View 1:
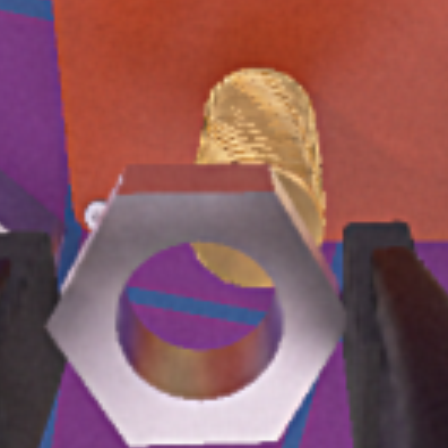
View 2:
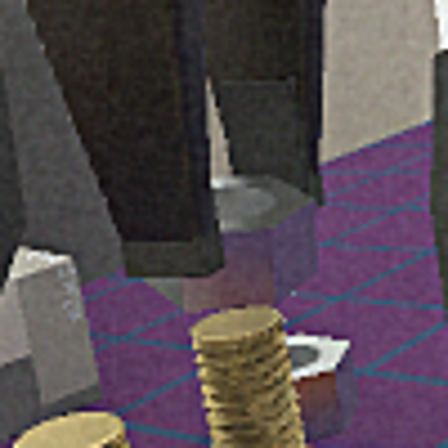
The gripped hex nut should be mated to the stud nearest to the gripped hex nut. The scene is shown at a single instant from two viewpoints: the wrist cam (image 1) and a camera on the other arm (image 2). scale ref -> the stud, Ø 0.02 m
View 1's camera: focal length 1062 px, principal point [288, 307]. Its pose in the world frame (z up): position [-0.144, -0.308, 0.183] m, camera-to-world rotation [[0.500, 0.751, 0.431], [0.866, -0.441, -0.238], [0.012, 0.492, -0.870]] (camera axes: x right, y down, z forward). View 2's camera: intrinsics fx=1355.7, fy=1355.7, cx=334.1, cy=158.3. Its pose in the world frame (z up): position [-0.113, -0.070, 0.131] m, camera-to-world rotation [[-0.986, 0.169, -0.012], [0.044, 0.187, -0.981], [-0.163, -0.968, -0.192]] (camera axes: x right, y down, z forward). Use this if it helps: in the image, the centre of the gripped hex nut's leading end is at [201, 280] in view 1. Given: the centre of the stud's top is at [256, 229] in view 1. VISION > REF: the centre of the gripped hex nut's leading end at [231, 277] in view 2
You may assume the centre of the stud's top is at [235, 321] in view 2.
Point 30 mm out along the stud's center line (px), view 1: [252, 341]
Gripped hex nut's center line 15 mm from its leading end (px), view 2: [227, 211]
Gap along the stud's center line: 7.1 mm
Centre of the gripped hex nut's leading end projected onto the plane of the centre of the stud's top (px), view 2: [237, 309]
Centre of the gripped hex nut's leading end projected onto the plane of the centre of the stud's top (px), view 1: [204, 256]

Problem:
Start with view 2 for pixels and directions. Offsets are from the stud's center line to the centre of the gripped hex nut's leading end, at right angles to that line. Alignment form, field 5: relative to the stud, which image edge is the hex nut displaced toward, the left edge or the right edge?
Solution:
Right edge

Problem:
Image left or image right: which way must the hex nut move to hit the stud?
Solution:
Image left

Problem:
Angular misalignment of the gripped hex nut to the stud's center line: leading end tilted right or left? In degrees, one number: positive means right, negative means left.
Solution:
-6

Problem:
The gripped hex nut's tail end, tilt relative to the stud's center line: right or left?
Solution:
Right

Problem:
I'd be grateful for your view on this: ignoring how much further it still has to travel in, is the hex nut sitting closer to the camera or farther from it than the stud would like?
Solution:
farther

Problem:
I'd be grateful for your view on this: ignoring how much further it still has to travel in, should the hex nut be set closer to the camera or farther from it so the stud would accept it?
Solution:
closer

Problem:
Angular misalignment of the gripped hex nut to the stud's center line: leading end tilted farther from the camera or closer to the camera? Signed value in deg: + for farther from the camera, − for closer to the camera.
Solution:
9

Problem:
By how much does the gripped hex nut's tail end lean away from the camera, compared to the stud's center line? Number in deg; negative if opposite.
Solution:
-9

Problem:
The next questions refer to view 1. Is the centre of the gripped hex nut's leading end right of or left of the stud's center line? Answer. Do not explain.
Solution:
Left

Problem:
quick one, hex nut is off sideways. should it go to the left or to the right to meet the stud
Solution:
to the right

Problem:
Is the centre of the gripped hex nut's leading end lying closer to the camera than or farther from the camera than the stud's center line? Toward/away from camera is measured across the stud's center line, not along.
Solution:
Farther

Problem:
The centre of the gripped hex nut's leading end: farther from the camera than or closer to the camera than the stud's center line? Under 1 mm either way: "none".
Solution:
Farther
